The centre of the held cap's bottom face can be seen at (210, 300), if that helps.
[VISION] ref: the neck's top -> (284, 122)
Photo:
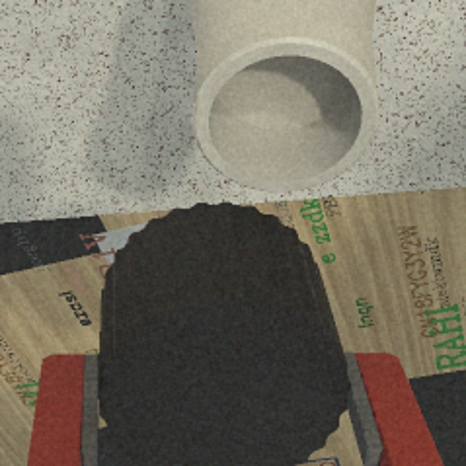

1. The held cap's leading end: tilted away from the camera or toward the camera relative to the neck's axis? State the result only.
away

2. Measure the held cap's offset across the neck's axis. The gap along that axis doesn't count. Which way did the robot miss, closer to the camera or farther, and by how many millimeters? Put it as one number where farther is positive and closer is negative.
+18.2 mm

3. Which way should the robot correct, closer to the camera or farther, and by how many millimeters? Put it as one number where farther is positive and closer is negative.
-18.2 mm

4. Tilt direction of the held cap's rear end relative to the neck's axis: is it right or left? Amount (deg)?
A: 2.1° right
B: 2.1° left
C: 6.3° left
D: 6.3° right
D

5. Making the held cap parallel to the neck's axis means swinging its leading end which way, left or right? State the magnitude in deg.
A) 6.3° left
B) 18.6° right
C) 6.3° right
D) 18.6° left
C
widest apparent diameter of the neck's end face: 180 px
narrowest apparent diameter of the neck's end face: 147 px
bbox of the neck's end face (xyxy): [196, 43, 375, 191]

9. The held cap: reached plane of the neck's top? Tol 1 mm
no
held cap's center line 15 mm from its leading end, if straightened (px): (207, 363)
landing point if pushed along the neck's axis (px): (215, 200)
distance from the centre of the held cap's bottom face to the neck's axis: 22.2 mm
